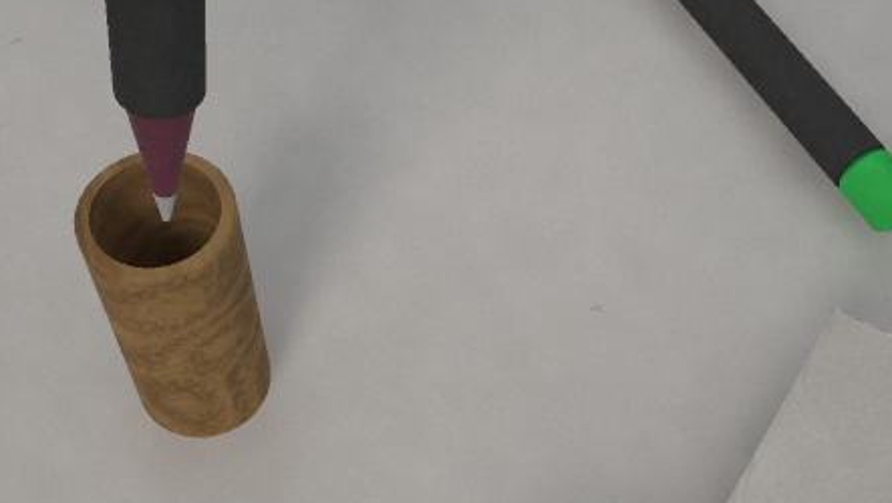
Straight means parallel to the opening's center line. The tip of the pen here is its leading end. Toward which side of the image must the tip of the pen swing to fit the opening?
Right
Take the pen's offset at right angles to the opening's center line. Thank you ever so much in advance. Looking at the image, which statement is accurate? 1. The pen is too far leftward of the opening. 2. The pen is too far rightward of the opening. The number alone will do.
2
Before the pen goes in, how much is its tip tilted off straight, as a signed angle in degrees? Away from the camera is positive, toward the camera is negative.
-4.5°
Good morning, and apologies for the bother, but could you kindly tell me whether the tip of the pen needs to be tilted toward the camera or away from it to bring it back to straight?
Away
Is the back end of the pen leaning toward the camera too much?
No
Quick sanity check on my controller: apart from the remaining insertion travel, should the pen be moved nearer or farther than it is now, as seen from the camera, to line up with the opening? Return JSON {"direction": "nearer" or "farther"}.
{"direction": "farther"}
